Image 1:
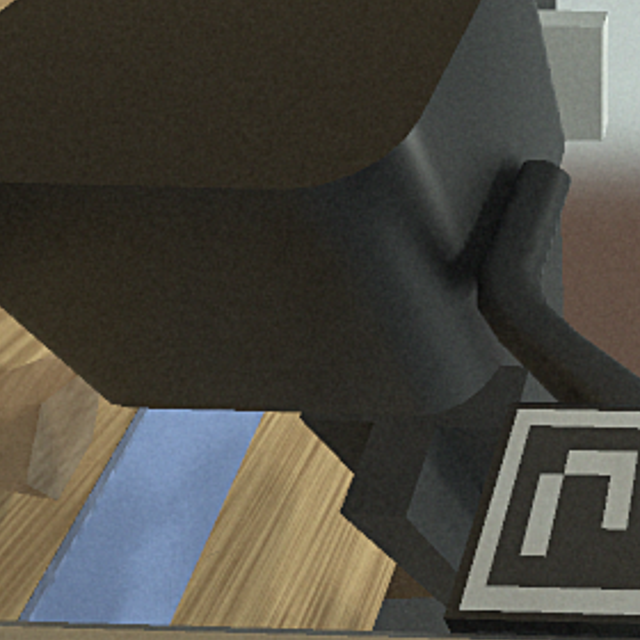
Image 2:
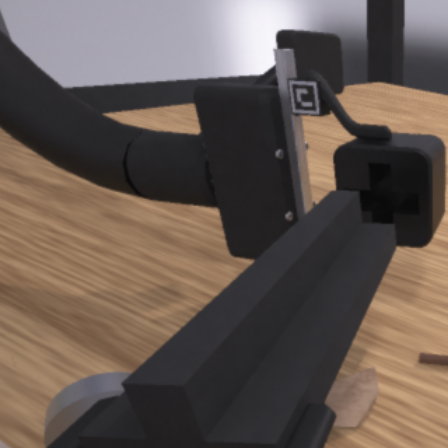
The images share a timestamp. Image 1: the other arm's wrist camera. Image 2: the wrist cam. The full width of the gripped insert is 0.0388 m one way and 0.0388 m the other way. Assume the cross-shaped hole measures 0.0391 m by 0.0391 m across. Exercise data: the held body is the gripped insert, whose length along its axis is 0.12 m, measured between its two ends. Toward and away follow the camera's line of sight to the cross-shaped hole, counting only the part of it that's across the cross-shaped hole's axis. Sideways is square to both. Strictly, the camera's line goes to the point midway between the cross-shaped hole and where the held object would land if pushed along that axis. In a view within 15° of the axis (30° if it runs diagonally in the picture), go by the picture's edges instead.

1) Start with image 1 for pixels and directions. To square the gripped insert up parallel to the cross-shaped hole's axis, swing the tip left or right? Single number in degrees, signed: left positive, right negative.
-1

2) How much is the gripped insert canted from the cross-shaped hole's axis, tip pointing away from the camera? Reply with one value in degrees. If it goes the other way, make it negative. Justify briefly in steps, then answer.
Tip at [417, 391]
50 mm back along its center line: [473, 478]
If it were straight, that would be at [475, 493]
The difference has a component of 13.3 px farther from the camera
At about 4.16 px/mm, that's 13.3 / 4.16 = 3.2 mm
Its back end leans asin(3.2 / 50) = 4° that way, so its tip points closer to the camera
=> -4

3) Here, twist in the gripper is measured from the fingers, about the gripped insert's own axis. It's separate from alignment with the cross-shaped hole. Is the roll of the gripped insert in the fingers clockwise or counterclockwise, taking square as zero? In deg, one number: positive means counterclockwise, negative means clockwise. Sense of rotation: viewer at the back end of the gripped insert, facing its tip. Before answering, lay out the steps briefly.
Across its tip, its midline runs from [372, 514] to [454, 291]
Square in the fingers, that would run from [372, 514] to [454, 291]
So it's rolled about 0°
=> 0
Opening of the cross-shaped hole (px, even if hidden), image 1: [355, 246]
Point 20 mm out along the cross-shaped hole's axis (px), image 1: [393, 316]
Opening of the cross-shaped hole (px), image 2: [381, 201]
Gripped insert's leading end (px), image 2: [350, 234]
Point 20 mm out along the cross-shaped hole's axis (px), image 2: [370, 213]
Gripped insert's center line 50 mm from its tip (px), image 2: [309, 290]
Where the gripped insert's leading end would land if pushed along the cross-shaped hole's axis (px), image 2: [379, 205]
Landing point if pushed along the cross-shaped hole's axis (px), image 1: [338, 252]
